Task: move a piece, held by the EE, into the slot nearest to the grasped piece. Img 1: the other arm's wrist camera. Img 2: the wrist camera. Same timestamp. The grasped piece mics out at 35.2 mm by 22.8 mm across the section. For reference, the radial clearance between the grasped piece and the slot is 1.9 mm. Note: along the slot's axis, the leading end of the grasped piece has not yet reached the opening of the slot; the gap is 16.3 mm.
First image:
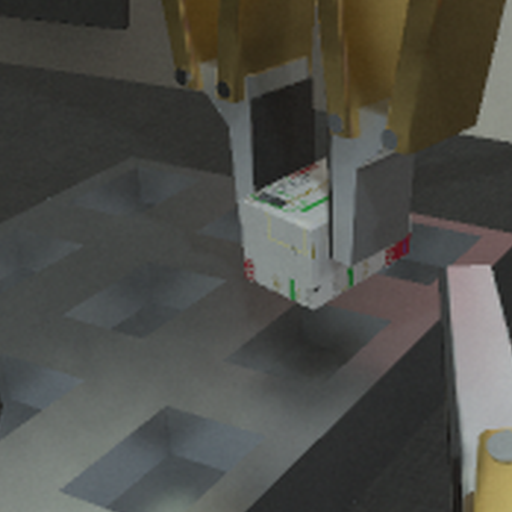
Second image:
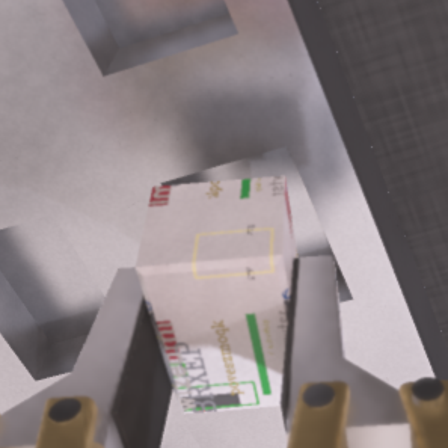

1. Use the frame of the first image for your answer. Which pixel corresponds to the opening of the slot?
(309, 340)
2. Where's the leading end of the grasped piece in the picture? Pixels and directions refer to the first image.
(328, 267)
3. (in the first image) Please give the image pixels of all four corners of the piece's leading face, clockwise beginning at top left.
(251, 280), (342, 229), (403, 255), (313, 310)
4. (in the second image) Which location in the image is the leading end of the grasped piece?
(236, 254)
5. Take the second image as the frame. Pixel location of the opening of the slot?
(261, 243)
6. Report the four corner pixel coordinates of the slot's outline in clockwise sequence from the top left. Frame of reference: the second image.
(160, 183), (287, 146), (353, 299), (238, 328)
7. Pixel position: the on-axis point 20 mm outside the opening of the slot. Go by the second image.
(250, 304)
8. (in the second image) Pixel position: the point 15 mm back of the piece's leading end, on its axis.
(230, 311)
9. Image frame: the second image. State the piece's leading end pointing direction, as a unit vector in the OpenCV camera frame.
[-0.06, -0.65, 0.75]
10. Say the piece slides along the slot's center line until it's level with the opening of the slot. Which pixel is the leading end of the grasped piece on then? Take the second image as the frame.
(246, 207)
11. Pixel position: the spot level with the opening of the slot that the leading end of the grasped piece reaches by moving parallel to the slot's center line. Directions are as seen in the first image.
(328, 326)
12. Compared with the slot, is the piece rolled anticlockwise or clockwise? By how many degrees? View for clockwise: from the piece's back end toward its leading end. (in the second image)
14° clockwise
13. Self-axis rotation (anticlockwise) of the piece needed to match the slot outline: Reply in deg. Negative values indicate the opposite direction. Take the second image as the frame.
14
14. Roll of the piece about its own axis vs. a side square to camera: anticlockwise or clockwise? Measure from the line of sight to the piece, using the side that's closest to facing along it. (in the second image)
Anticlockwise
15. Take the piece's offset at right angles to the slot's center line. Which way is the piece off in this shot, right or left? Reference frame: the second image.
It's off to the left.
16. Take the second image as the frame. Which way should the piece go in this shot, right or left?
It should go right.
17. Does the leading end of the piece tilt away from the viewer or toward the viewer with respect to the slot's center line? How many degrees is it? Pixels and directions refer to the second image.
4° toward
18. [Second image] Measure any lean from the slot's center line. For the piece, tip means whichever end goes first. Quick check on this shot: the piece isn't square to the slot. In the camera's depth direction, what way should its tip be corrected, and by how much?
Away from the camera, 4°
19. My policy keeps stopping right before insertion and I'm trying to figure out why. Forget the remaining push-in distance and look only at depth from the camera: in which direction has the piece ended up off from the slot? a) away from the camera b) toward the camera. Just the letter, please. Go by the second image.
b
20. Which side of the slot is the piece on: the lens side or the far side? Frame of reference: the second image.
the lens side
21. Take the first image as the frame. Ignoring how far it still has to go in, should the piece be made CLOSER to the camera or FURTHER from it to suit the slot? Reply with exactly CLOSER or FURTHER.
CLOSER
